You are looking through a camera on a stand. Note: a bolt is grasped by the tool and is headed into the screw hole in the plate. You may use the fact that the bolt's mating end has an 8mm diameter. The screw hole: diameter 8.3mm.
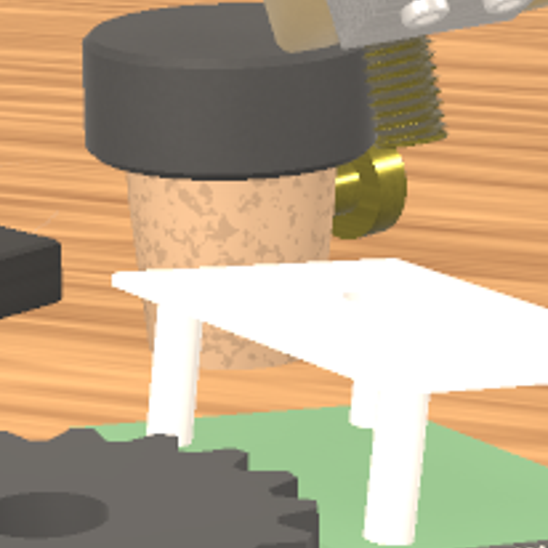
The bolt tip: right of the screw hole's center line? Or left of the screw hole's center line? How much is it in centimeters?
0.16 cm right

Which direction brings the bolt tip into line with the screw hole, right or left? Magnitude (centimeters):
0.16 cm left

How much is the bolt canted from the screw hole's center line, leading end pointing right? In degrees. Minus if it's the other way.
15

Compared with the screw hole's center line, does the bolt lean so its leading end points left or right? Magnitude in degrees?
15 deg right

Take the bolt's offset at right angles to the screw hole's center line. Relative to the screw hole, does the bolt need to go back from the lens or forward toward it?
Back from the lens, 4.3 mm.

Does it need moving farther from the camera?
Yes.
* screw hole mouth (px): [380, 299]
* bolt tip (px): [412, 142]
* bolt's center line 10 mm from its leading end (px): [397, 47]
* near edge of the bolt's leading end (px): [411, 146]
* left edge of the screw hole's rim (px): [341, 295]
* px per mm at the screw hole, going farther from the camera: 1.9
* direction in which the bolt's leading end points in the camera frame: [0.17, 0.97, 0.15]
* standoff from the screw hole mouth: 1.77 cm
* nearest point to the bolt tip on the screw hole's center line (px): [397, 135]
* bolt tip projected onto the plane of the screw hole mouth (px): [394, 308]
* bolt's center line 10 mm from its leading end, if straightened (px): [422, 47]
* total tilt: 15 deg
